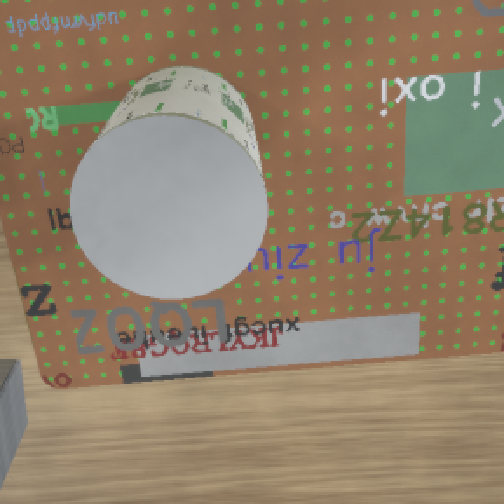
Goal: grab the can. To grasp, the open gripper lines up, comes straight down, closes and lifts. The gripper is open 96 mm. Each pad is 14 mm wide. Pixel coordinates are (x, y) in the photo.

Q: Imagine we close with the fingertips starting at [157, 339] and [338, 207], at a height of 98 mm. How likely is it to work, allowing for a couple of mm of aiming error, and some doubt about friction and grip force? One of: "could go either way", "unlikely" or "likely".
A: unlikely
